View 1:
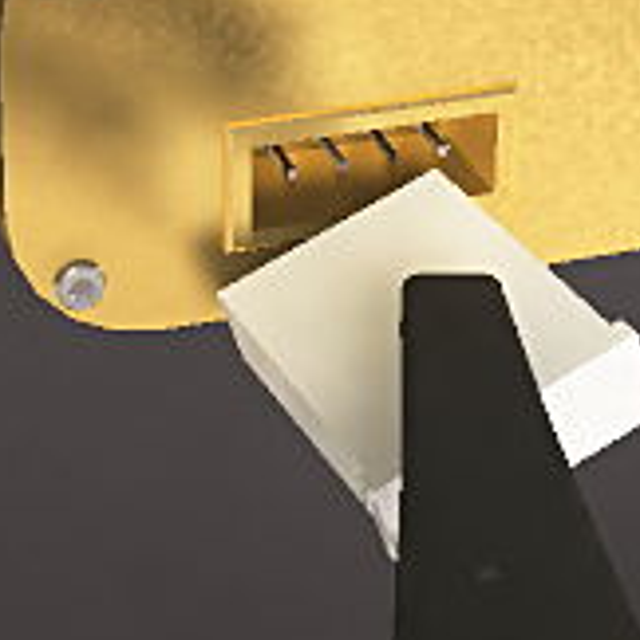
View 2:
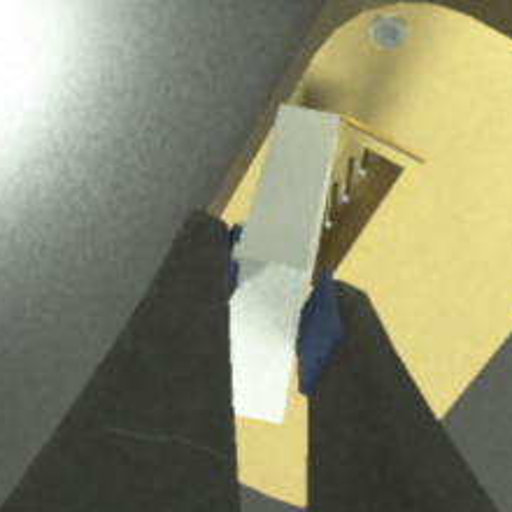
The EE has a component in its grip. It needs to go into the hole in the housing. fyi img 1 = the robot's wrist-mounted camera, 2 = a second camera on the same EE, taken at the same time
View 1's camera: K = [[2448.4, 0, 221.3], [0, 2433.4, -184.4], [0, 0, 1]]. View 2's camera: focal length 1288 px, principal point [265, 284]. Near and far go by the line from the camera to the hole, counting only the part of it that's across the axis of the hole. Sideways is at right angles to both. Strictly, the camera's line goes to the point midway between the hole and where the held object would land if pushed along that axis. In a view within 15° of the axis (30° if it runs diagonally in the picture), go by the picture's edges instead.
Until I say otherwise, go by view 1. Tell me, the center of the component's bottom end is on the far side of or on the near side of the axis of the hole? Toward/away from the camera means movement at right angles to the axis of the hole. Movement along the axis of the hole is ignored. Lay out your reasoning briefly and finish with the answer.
View 1: leading end at [338, 261], hole at [375, 171]
View 2: leading end at [299, 179], hole at [335, 218]
Let g be the gap along the axis, d the offset away from view 1's camera, and s the offset to the right in view 1
s ≈ -6.4 mm
In view 1 it looks 3.8 mm out along the axis: 0.58 g + 0.82 d + 0.02 s = 3.8
In view 2 it looks -4.8 mm across the axis (right is positive): -0.98 d + 0.21 s = -4.8
Solving: g = 1.8 mm, d = 3.5 mm
So: far side
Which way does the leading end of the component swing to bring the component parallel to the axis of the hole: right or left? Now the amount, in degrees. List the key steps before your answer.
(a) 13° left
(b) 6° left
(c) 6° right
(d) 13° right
Leading end at [338, 261]
10 mm back along its center line: [398, 323]
If it were straight, that would be at [384, 328]
The difference has a component of 13.5 px right
At about 13.54 px/mm, that's 13.5 / 13.54 = 1.0 mm
Its back end leans asin(1.0 / 10) = 6° that way, so its leading end points left
So: c
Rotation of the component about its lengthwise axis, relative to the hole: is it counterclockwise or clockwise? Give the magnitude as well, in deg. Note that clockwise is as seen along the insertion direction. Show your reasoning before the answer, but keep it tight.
Across its leading end, its midline runs from [228, 324] to [446, 199]
Matched to the hole, that would run from [221, 287] to [451, 235]
So it's rolled about 20° counterclockwise
So: counterclockwise, 20°
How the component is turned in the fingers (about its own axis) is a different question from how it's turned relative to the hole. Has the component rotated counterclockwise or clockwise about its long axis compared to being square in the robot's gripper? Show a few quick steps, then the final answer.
Across its leading end, its midline runs from [228, 324] to [446, 199]
Square in the fingers, that would run from [221, 288] to [451, 235]
So it's rolled about 20° counterclockwise
So: counterclockwise
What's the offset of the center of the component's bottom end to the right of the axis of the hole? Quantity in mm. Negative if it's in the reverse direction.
-6.4
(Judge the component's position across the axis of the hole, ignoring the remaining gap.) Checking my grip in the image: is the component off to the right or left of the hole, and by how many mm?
Left, 6.4 mm
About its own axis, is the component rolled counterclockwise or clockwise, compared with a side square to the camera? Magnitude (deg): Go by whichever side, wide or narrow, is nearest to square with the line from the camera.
clockwise, 18°
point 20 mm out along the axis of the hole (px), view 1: [476, 302]
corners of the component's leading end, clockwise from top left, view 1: [214, 291], [434, 166], [457, 231], [242, 356]
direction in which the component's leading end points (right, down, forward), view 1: [-0.40, -0.30, 0.87]
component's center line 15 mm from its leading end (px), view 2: [279, 261]
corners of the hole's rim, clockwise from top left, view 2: [349, 138], [405, 167], [322, 291], [269, 265]
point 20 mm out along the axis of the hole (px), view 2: [317, 317]
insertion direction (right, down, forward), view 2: [0.14, -0.56, 0.81]
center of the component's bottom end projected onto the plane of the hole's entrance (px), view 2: [301, 171]
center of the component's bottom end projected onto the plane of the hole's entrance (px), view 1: [330, 249]
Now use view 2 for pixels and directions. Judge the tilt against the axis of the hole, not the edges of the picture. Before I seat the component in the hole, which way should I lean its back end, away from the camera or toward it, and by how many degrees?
Toward the camera, by 6 degrees.
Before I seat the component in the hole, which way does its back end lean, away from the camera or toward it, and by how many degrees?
Away from the camera, by 6 degrees.
